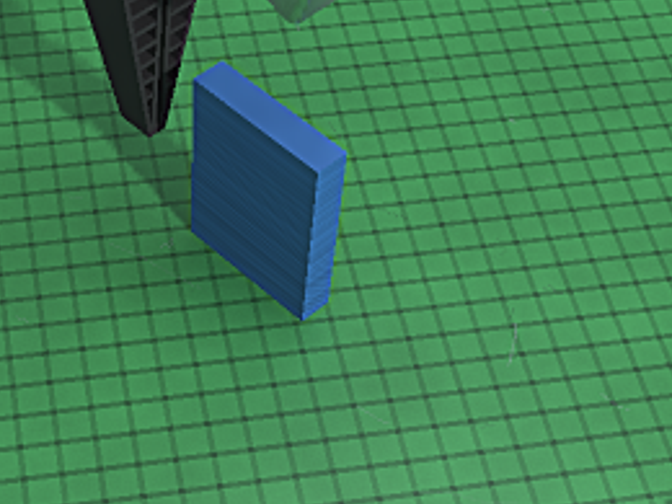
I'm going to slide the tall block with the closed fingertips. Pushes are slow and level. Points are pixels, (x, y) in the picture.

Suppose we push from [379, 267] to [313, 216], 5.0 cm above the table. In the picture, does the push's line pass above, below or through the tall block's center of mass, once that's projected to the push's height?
Through it

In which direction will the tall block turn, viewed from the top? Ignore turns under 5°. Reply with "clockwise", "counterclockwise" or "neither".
neither
